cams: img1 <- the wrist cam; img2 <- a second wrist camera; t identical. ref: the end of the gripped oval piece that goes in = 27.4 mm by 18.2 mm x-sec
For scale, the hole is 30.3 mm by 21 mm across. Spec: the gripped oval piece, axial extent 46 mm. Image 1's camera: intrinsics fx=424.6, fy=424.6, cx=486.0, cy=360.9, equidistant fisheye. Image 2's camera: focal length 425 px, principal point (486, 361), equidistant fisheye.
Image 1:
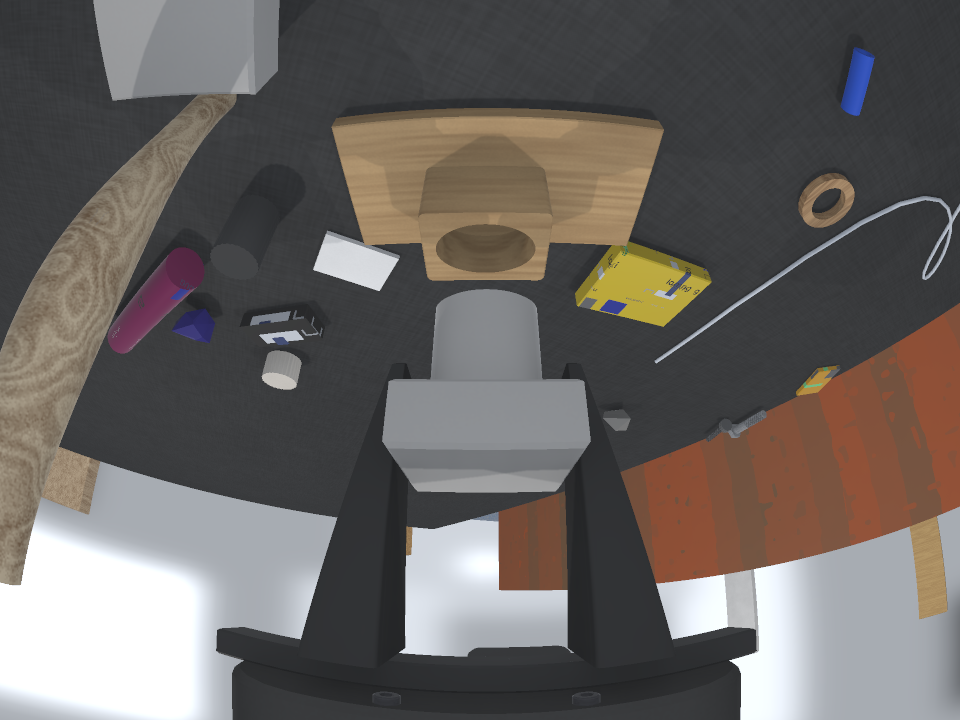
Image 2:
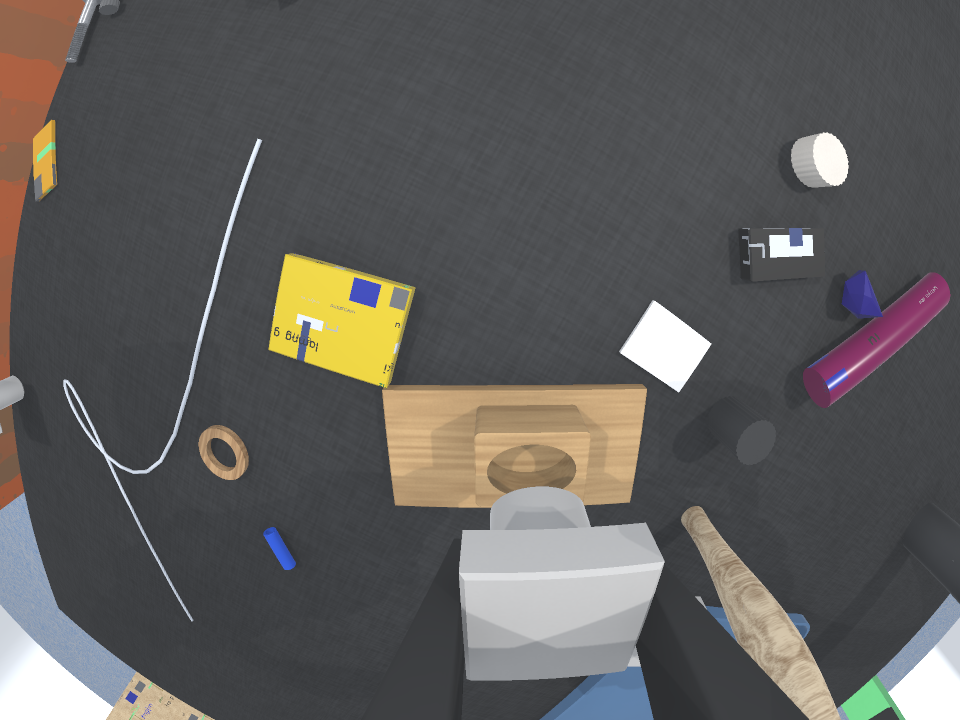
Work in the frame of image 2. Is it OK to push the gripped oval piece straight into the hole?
Yes. It's lined up and straight, so guide it straight in.

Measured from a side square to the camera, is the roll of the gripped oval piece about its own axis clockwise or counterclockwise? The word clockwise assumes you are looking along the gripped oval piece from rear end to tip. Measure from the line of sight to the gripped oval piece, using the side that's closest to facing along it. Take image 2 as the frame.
Clockwise

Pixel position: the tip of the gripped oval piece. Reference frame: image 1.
(486, 307)

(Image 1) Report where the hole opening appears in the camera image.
(485, 249)

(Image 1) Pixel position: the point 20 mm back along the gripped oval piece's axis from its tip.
(486, 372)

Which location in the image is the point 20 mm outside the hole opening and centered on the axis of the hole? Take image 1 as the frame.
(485, 301)

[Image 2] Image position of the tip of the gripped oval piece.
(537, 509)

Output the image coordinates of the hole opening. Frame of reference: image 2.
(531, 472)

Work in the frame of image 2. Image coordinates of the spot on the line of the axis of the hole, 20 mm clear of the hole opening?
(537, 506)

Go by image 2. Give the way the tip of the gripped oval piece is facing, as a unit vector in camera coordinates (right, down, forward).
[0.01, -0.29, 0.96]

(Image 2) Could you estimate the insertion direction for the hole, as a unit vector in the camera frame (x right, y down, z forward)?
[0.01, -0.28, 0.96]

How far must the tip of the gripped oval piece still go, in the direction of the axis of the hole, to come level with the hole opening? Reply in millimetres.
22 mm

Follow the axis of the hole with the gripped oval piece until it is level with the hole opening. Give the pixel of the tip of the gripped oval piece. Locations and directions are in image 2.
(531, 471)

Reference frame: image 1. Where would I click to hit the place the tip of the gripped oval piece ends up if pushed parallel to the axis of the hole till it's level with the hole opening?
(486, 250)
